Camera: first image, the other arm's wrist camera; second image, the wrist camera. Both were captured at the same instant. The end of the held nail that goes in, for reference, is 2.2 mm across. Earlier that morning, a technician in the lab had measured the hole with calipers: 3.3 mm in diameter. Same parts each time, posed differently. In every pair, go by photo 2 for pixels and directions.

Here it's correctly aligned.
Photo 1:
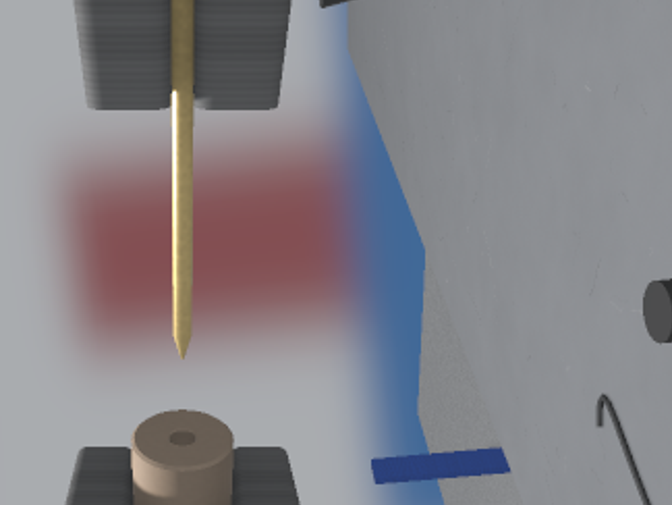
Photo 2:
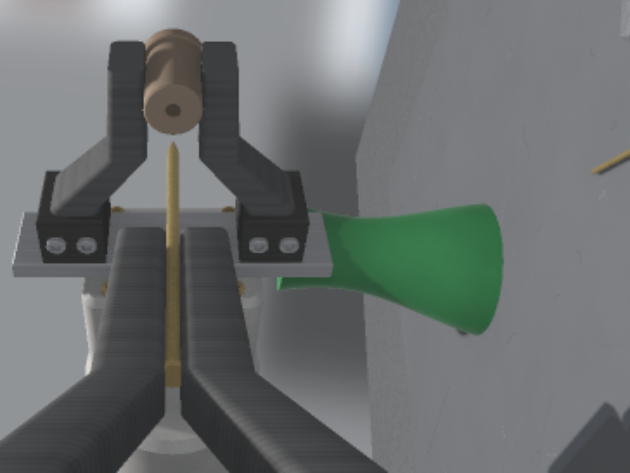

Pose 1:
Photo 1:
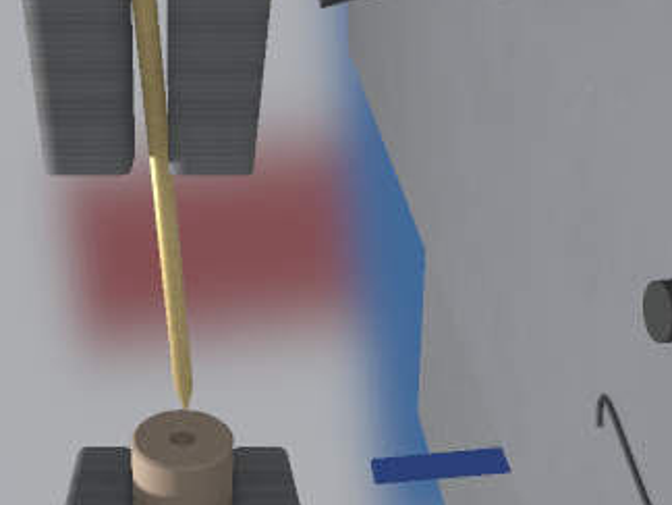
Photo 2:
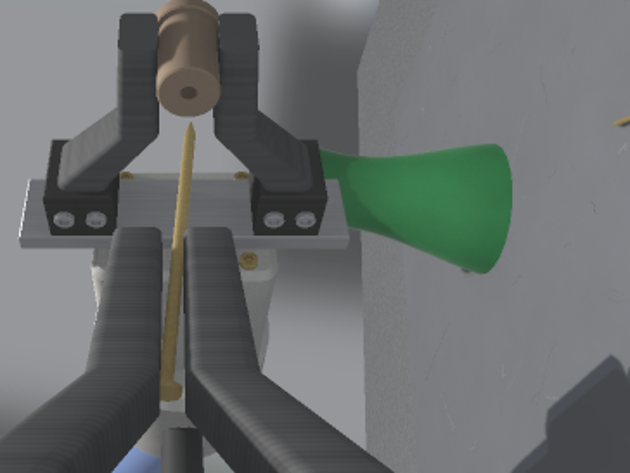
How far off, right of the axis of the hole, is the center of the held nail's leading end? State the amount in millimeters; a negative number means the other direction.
+0.3
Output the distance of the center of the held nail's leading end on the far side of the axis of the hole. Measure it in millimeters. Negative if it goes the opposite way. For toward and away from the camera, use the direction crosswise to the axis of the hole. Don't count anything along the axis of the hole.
+2.6
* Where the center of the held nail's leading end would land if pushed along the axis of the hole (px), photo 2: (190, 103)
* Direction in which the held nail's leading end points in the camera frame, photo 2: [0.07, -0.71, 0.70]
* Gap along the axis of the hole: 5.7 mm

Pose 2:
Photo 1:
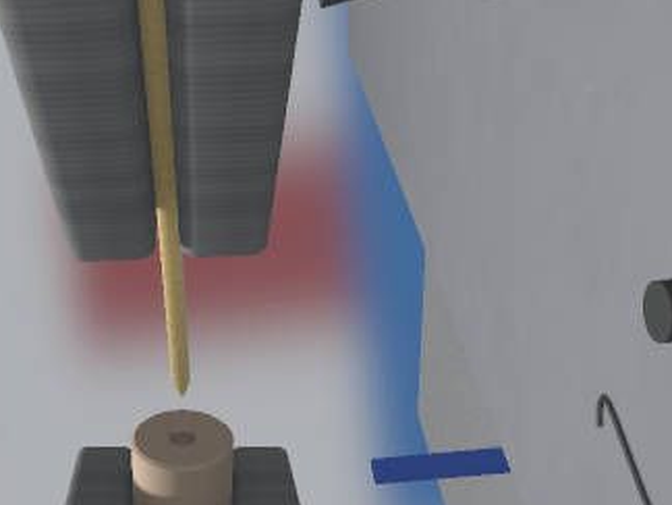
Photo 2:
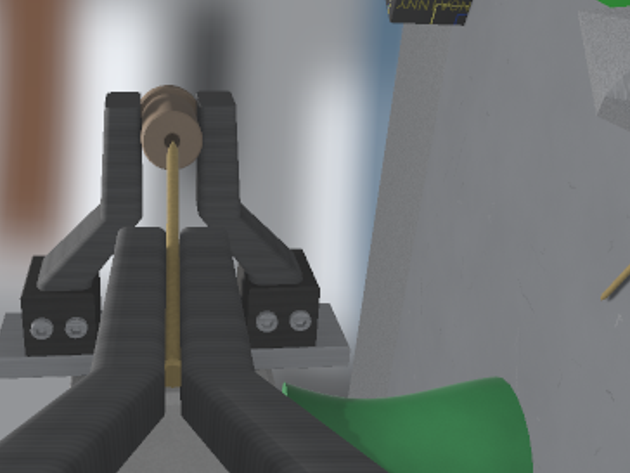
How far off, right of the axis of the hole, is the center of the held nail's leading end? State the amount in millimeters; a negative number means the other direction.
0.0
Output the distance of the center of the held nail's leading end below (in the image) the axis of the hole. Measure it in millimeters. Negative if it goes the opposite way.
-1.3
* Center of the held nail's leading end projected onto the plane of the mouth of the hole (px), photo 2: (172, 135)
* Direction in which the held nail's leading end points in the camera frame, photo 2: [-0.01, -0.58, 0.82]
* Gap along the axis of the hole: 5.2 mm
